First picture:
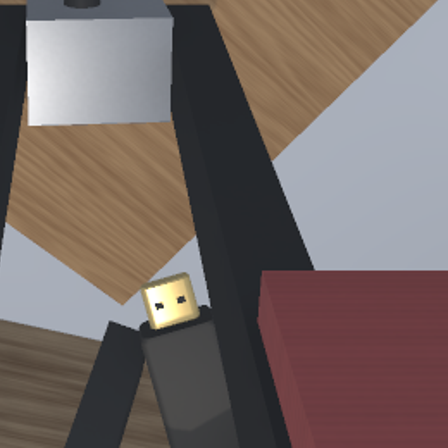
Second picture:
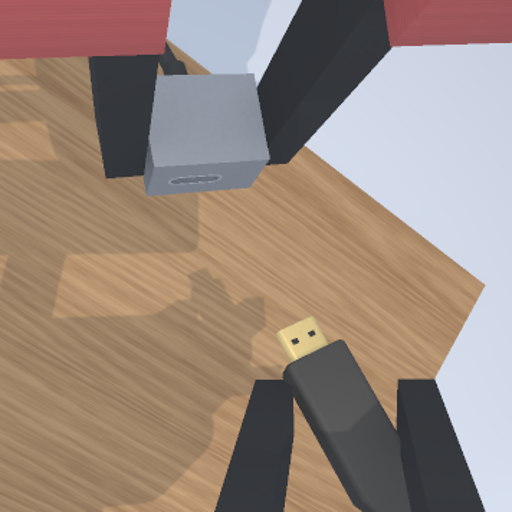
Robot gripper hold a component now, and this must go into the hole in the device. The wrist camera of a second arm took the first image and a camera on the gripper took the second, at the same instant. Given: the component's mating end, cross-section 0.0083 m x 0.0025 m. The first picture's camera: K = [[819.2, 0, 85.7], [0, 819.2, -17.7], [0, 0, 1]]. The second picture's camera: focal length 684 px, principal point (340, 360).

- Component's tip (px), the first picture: (163, 280)
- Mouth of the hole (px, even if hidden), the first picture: (82, 102)
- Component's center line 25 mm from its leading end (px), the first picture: (205, 428)
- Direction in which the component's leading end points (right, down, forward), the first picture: [-0.27, -0.96, 0.00]
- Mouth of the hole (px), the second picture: (195, 179)
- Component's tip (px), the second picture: (293, 324)
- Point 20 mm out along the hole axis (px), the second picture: (214, 284)
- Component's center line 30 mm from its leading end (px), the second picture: (372, 464)
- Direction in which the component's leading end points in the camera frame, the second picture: [-0.49, -0.86, 0.16]
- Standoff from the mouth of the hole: 30.0 mm
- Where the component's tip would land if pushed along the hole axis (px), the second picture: (264, 169)
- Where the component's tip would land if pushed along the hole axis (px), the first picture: (167, 107)
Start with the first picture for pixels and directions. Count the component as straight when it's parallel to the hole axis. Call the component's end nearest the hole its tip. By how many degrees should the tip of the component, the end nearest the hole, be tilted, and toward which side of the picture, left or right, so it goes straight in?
16° to the right
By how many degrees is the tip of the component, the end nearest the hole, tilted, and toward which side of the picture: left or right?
16° to the left
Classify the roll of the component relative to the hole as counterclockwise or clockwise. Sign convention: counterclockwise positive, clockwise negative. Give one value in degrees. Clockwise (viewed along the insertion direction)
+1
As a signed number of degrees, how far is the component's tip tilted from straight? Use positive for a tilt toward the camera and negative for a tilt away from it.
-13°
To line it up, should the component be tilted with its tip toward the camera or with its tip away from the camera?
Tilt it 13° with its tip toward the camera.
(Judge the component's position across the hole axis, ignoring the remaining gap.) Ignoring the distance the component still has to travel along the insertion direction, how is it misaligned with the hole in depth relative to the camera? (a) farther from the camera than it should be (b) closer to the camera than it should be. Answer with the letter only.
b
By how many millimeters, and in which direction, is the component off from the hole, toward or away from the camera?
1.5 mm toward the camera
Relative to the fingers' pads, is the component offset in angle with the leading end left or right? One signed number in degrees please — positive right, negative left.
-29
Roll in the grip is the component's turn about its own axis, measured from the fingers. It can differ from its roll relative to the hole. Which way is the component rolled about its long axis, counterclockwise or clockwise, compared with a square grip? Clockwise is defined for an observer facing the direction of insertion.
Clockwise
